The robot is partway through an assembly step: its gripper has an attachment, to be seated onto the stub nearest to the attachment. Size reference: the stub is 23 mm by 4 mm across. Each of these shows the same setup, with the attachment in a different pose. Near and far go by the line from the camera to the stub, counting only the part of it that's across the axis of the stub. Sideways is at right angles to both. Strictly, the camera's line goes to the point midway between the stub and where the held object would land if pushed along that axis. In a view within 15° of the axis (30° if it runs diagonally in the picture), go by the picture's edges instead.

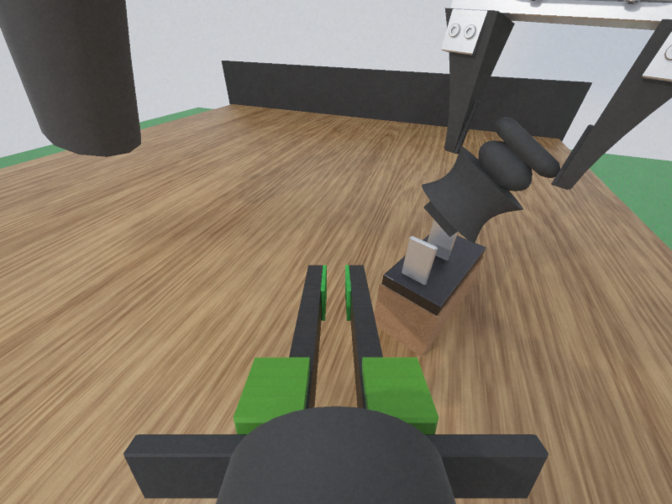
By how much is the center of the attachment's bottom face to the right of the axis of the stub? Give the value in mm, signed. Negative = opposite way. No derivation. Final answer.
5.9

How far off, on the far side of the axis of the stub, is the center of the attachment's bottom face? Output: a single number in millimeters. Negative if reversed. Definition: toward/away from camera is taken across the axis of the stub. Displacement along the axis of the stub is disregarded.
-2.5

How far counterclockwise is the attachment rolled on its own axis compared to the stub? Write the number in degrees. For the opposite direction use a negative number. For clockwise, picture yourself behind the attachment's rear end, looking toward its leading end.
-1
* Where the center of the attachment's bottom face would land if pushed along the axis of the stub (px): (431, 245)
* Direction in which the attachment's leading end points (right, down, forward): [-0.52, 0.56, 0.65]

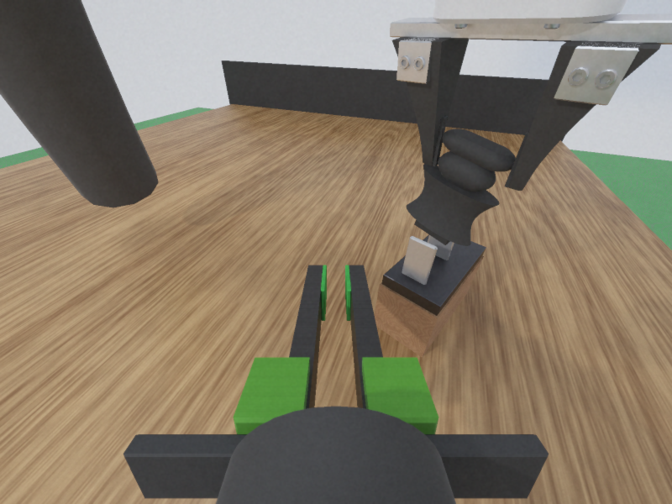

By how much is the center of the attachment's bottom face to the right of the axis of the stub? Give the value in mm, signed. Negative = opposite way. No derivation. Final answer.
4.1

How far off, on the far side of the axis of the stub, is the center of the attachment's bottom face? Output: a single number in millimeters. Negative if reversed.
-0.4

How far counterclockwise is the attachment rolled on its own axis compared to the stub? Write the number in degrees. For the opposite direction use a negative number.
-3
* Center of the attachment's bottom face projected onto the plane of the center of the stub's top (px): (428, 243)
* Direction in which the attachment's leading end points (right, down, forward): [-0.16, 0.69, 0.70]

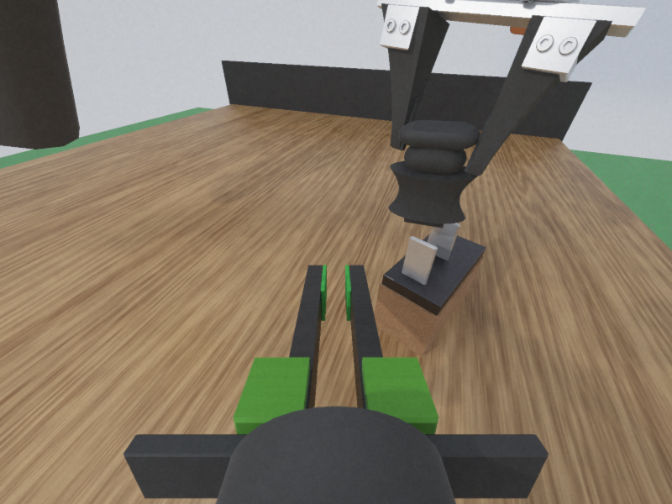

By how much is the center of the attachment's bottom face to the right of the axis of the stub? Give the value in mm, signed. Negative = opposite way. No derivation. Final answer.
-3.6

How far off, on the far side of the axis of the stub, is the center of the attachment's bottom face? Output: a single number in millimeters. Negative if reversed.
1.4

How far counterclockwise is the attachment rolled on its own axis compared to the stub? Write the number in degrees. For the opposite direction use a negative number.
20
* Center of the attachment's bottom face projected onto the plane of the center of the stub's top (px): (419, 239)
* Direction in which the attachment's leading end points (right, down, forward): [0.11, 0.68, 0.72]

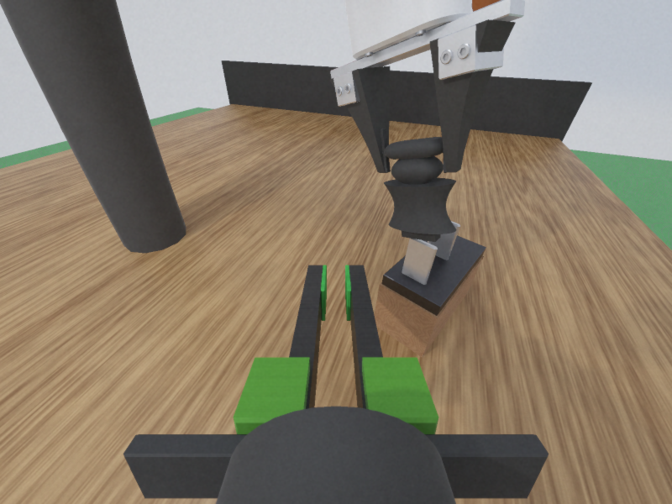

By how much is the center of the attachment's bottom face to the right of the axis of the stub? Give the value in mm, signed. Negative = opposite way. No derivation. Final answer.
-3.0

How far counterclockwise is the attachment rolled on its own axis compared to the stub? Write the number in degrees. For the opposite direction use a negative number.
-1
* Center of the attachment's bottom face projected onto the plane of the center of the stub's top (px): (419, 241)
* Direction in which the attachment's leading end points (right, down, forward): [0.19, 0.88, 0.43]

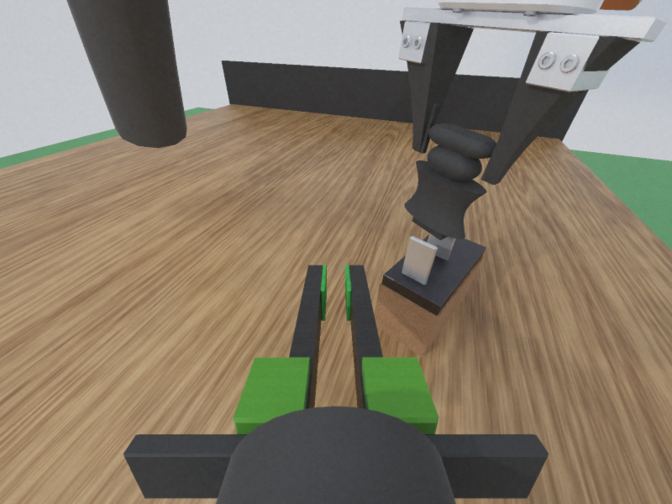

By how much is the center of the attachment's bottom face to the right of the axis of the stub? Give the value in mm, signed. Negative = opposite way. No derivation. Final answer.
1.4

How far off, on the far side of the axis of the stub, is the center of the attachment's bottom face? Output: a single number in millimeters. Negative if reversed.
1.5

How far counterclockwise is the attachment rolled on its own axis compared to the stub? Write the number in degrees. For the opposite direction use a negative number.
-14
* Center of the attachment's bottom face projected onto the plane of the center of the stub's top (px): (425, 241)
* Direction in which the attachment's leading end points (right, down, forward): [-0.08, 0.76, 0.64]

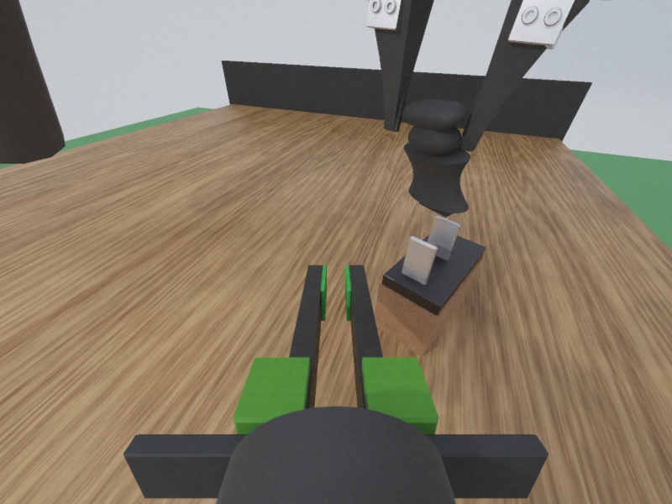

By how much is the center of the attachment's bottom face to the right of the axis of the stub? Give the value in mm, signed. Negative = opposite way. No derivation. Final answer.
2.3

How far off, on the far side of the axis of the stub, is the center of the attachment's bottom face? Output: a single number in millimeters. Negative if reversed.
6.2

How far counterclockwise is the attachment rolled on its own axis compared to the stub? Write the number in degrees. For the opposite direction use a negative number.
-22
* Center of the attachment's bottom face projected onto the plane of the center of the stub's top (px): (427, 238)
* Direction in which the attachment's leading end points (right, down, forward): [0.27, 0.74, 0.62]
